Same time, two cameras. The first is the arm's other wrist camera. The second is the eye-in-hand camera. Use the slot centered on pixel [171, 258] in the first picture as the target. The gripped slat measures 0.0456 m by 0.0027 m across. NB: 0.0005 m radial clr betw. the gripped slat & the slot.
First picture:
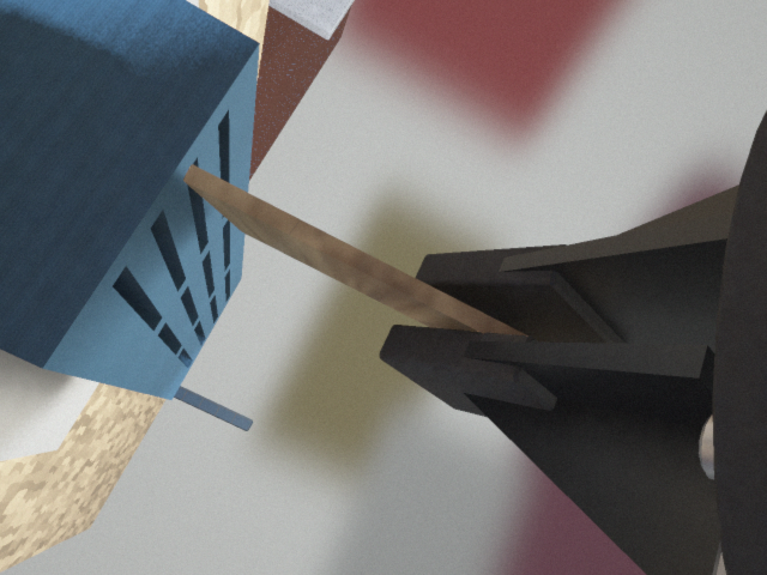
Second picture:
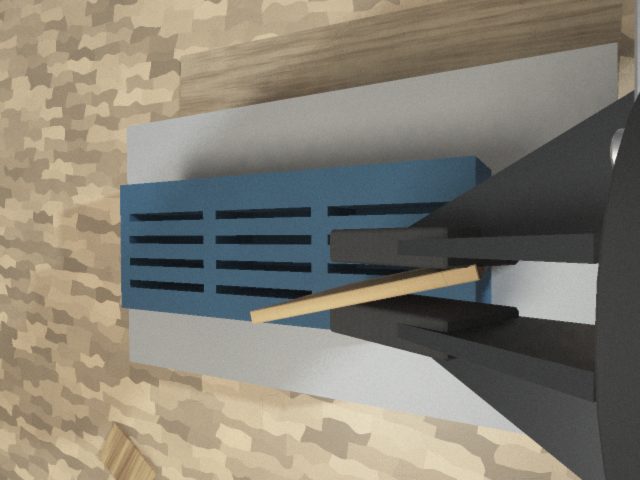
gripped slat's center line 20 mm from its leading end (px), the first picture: (319, 254)
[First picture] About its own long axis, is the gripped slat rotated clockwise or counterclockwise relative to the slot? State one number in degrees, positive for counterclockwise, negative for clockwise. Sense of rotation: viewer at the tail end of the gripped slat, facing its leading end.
14
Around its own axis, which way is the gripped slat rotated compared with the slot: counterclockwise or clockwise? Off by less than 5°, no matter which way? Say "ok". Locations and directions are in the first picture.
counterclockwise
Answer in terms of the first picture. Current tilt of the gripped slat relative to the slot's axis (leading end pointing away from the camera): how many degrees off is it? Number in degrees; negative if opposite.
6
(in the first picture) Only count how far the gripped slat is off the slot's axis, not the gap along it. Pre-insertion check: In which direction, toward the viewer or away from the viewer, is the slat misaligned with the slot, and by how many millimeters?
Toward the viewer, 8.8 mm
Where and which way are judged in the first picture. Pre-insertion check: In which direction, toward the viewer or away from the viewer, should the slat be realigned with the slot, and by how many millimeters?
Away from the viewer, 8.8 mm
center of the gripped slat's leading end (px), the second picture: (417, 273)
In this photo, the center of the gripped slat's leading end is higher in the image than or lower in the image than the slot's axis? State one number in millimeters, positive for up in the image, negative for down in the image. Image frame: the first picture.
13.4
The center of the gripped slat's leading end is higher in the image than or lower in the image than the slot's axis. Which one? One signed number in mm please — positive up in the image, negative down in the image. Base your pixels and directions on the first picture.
13.4
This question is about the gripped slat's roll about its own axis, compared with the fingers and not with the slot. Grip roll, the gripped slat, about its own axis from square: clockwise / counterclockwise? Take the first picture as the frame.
counterclockwise
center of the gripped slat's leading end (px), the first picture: (222, 205)
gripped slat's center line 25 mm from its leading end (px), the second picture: (400, 279)
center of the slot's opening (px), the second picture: (387, 239)
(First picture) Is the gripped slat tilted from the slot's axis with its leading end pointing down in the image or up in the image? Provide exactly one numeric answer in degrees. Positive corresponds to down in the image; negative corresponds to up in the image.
1
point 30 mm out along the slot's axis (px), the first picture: (307, 327)
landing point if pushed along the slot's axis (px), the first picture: (196, 191)
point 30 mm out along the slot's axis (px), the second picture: (352, 241)
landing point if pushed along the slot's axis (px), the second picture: (421, 272)
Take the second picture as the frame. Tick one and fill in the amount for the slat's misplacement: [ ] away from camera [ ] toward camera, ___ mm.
Toward camera, 10.0 mm
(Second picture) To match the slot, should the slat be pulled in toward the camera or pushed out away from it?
Pushed out
